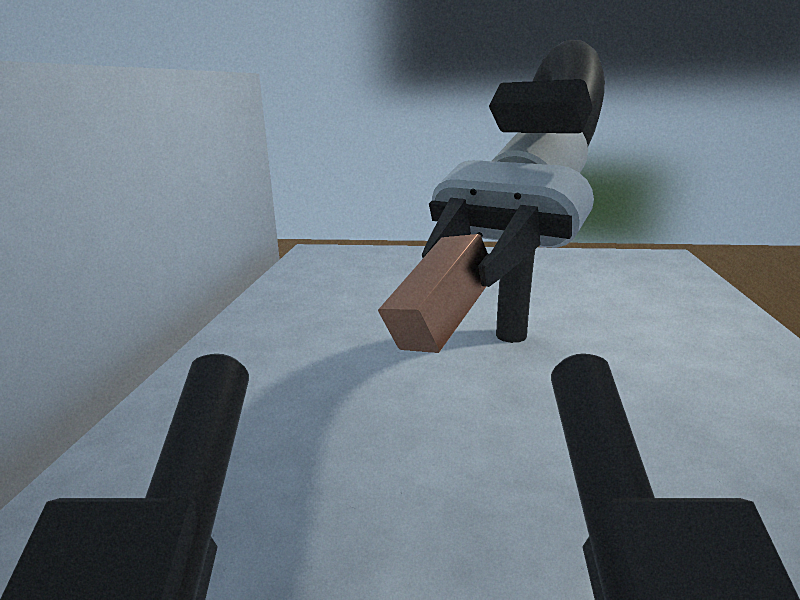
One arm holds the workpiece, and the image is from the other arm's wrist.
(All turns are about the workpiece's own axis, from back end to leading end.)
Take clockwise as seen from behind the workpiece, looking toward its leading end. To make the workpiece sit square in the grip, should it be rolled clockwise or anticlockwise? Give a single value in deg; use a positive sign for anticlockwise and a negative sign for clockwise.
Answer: 14

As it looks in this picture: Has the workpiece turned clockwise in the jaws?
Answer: no
